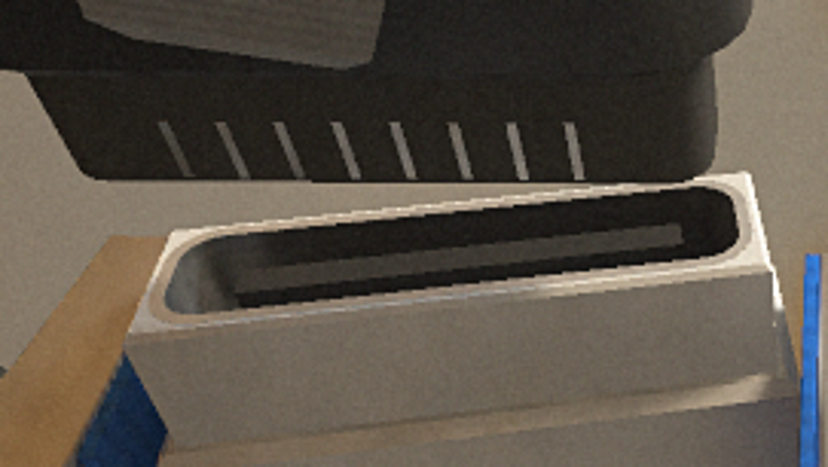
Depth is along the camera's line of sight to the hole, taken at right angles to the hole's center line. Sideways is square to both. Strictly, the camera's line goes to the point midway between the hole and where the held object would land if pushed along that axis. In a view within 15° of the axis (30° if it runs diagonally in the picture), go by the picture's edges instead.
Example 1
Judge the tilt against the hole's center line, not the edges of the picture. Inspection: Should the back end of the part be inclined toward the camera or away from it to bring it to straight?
The back end should be inclined 4° away from the camera.
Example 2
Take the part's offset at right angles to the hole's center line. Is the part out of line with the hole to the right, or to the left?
left
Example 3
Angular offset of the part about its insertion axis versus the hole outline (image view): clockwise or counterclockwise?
clockwise
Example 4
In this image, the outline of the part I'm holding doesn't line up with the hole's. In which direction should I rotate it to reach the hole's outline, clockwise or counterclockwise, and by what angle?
Counterclockwise, 11°.
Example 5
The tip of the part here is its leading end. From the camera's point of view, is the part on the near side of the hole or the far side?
The near side.
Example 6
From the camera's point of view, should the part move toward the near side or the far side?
Toward the far side.
